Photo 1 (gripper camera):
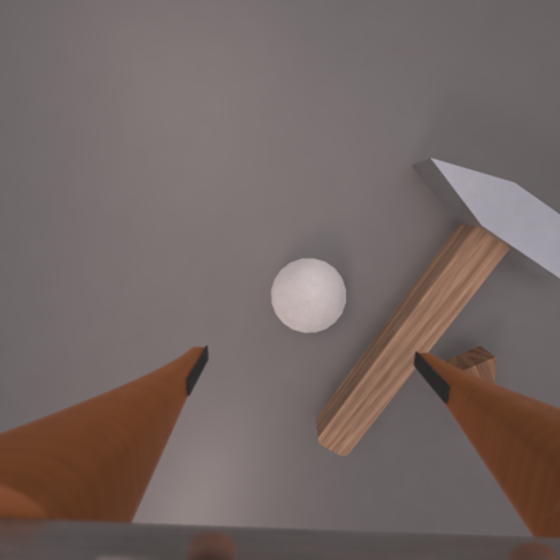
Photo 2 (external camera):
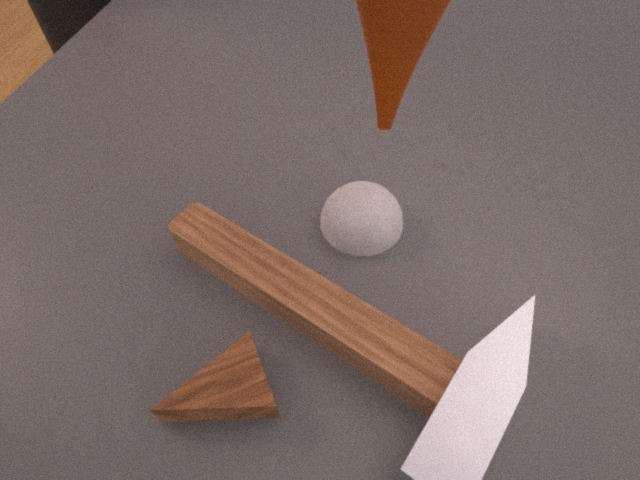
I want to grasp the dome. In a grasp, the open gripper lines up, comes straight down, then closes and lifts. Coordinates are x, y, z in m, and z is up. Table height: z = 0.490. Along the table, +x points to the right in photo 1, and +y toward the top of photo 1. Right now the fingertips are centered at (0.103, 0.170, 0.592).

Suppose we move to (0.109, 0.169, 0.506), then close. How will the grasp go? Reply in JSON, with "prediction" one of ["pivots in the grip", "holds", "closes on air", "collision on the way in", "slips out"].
{"prediction": "slips out"}
